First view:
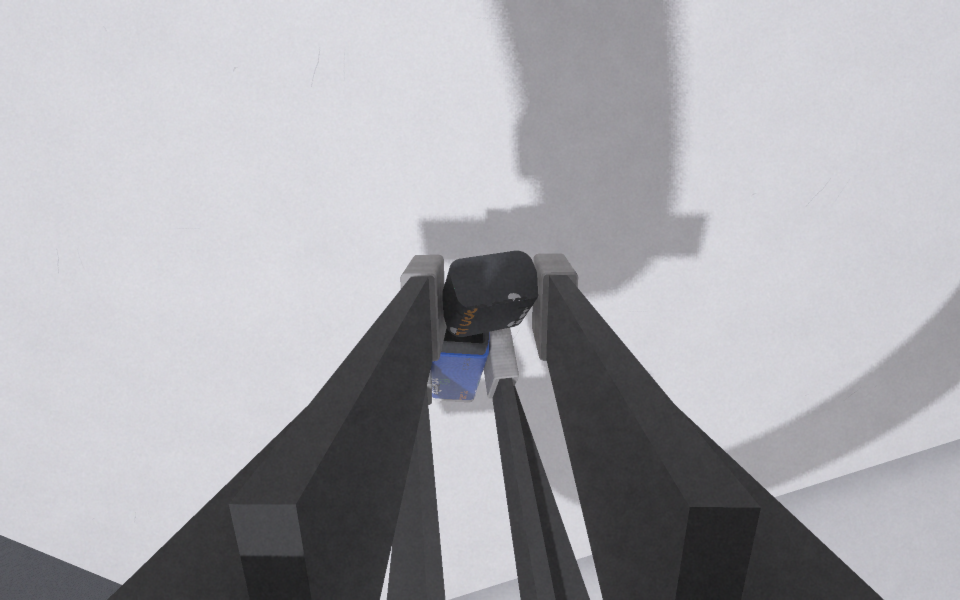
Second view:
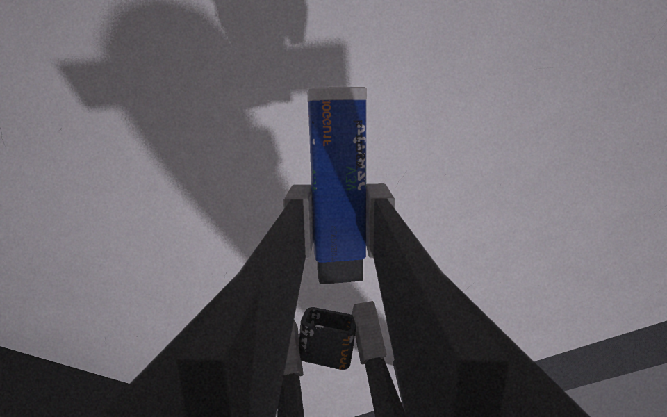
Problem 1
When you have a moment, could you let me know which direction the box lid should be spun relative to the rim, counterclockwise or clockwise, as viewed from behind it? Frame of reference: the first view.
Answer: Clockwise
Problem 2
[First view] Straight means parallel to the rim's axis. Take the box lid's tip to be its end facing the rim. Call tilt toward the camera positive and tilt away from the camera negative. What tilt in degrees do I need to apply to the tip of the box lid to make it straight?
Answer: -4°
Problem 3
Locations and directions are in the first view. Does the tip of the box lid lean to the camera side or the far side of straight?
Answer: It leans to the camera side, by 4°.
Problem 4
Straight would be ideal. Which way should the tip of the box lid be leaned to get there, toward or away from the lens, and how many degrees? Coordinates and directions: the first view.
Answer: Away from the lens, 4°
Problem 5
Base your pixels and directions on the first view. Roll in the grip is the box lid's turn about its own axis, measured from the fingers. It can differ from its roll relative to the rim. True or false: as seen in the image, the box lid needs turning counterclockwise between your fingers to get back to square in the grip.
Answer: False
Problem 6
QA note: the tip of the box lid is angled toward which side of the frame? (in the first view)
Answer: Left
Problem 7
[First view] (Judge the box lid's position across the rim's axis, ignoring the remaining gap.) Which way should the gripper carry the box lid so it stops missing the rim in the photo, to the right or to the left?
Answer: It should carry it to the left.
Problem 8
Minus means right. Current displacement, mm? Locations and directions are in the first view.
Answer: -5.8 mm
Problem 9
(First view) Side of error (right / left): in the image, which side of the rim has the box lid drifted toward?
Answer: Right
